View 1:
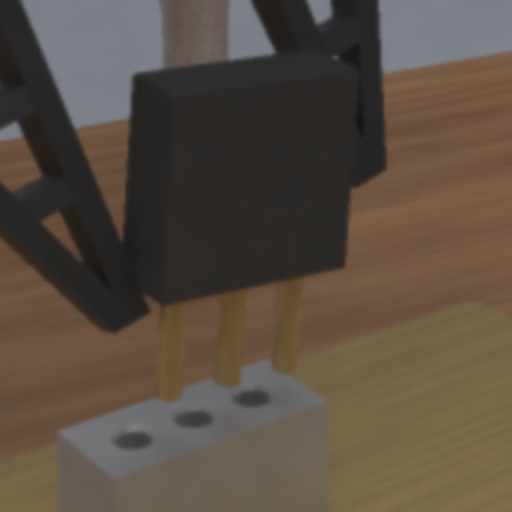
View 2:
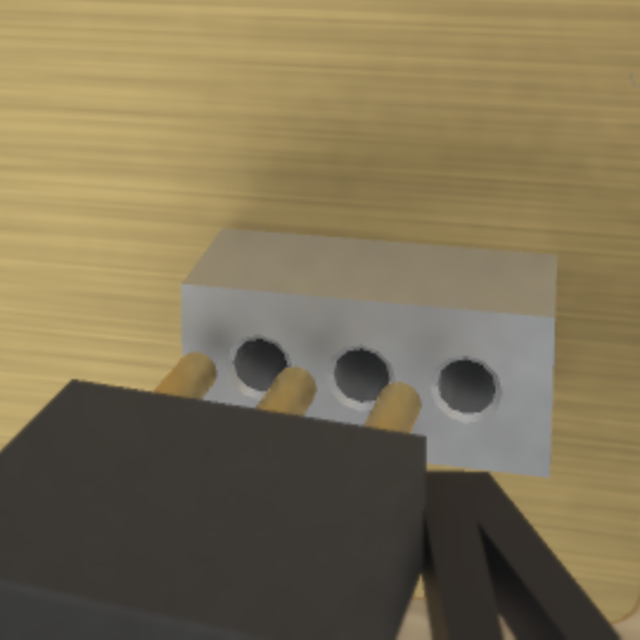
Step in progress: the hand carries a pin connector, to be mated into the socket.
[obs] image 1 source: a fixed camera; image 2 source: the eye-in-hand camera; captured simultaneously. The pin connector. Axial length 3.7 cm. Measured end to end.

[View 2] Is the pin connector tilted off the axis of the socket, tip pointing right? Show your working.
Tip at [296, 386]
30 mm back along its center line: [150, 605]
If it were straight, that would be at [198, 608]
The difference has a component of 45.7 px left
At about 17.87 px/mm, that's 45.7 / 17.87 = 2.6 mm
Its tail end leans asin(2.6 / 30) = 5° that way, so its tip points right
Answer: yes

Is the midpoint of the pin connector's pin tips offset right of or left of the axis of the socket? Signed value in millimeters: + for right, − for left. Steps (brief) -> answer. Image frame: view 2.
Tip at [296, 386], socket at [360, 378]
Gap along the axis ≈ 3.0 mm
Pushed straight in, it lands at [303, 370]
Its miss has a component of 56.1 px left
Scale that way ≈ 13.15 px/mm
Offset = 56.1 / 13.15 = 4.3 mm
Answer: -4.3

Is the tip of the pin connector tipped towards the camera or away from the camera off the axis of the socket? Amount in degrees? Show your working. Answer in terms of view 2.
Tip at [296, 386]
30 mm back along its center line: [150, 605]
If it were straight, that would be at [198, 608]
The difference has a component of 20.8 px away from the camera
At about 15.51 px/mm, that's 20.8 / 15.51 = 1.3 mm
Its tail end leans asin(1.3 / 30) = 2° that way, so its tip points towards the camera
Answer: 2 degrees towards
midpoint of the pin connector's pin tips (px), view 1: [227, 381]
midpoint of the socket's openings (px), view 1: [194, 416]
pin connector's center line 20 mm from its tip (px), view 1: [238, 216]
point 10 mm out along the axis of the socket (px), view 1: [193, 335]
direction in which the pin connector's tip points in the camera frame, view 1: [-0.07, 0.99, 0.14]
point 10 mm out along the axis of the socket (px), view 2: [340, 436]
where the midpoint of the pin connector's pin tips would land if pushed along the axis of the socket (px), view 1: [227, 405]
